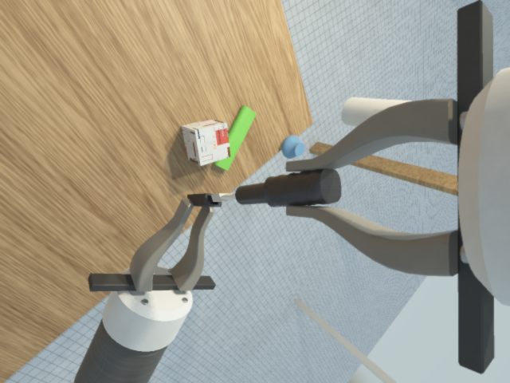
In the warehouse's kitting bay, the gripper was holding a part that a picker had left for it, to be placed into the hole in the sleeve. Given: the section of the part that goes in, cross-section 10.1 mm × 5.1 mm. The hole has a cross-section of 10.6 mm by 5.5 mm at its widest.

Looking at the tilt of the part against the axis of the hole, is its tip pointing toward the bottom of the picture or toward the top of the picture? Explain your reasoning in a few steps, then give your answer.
Tip at [216, 198]
50 mm back along its center line: [268, 192]
If it were straight, that would be at [265, 196]
The difference has a component of 3.8 px toward the top of the picture
At about 1.77 px/mm, that's 3.8 / 1.77 = 2.1 mm
Its tail end leans asin(2.1 / 50) = 2° that way, so its tip points toward the bottom of the picture
Final answer: down
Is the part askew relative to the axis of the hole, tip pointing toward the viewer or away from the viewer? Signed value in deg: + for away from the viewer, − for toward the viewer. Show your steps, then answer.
If it were straight, the part would be seen about 33° from end-on
It's seen about 36° from end-on
Its tail end leans 36 - 33 = 3° away from the viewer, so its tip points toward the viewer
Final answer: -3
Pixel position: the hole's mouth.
[213, 200]
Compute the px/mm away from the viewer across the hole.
1.2
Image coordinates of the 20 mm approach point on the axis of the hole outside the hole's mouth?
[230, 199]
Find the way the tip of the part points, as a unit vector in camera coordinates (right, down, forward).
[-0.66, 0.09, 0.74]
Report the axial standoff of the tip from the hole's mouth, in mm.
3.2 mm
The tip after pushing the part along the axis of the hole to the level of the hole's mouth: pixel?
[214, 198]
